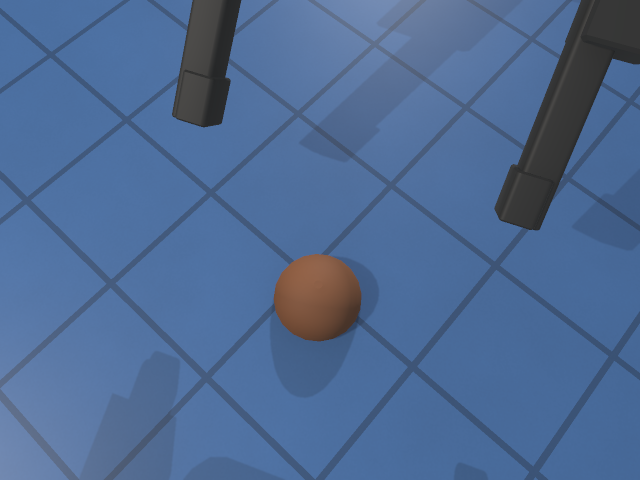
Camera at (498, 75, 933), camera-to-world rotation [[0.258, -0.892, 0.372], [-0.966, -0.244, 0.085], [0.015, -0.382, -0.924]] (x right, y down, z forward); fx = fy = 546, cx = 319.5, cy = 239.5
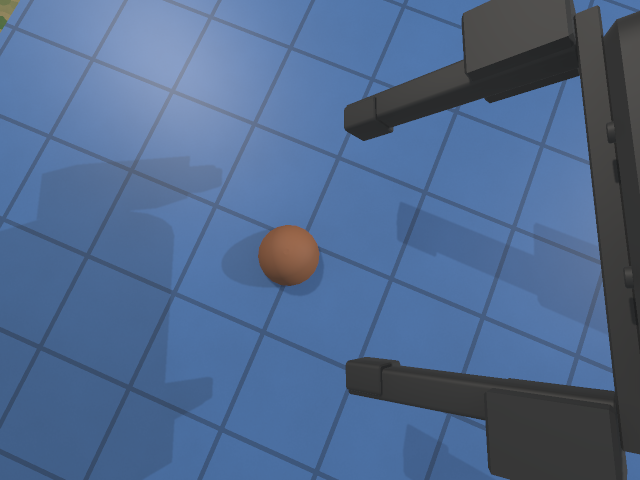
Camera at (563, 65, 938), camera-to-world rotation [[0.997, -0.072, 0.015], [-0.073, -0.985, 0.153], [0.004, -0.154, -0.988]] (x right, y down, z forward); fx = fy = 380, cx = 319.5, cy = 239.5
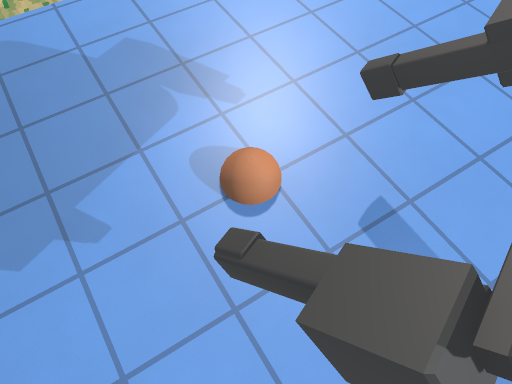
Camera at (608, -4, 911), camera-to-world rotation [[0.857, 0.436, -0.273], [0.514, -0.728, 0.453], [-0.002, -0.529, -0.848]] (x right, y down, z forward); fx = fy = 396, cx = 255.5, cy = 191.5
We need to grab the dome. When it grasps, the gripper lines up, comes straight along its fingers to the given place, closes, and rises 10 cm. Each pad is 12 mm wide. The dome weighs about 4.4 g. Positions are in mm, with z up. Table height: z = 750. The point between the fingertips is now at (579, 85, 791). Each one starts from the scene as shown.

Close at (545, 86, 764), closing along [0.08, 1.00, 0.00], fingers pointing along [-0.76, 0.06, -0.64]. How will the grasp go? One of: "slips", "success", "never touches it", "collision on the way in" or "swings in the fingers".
slips

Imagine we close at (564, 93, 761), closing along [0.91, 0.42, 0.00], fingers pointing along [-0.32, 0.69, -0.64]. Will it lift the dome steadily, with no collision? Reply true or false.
false

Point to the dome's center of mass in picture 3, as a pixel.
(250, 171)

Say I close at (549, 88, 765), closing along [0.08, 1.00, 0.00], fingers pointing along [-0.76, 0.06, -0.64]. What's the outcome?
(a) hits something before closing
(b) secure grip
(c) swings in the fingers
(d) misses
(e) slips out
e

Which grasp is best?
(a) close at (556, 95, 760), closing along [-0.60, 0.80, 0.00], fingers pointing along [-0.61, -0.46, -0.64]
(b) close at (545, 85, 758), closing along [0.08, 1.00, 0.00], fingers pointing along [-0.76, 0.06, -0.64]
(b)
